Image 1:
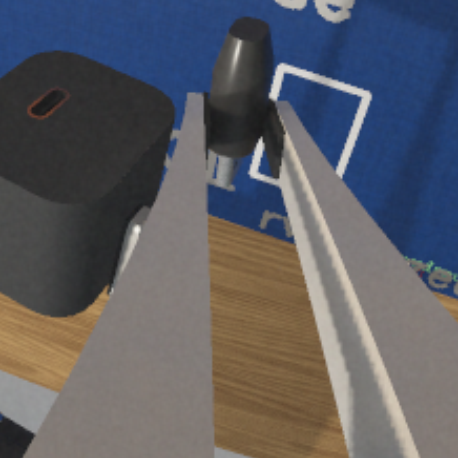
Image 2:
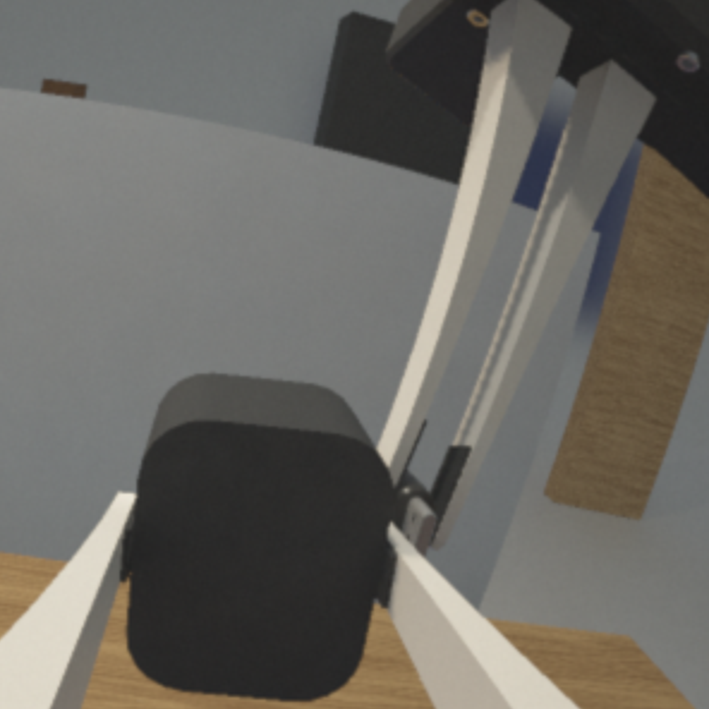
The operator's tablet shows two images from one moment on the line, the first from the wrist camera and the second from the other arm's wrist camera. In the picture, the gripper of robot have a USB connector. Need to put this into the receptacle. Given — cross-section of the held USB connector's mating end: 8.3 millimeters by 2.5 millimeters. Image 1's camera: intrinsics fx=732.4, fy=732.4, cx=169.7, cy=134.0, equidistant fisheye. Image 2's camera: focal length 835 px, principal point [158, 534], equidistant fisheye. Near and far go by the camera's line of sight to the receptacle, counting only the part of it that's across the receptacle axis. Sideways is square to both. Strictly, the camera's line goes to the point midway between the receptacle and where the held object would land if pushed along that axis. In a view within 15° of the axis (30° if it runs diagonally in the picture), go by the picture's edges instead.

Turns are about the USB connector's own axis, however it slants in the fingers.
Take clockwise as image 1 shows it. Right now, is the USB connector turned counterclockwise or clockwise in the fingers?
clockwise
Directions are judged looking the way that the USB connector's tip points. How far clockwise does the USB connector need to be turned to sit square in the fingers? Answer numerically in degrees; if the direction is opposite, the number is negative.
-18.0
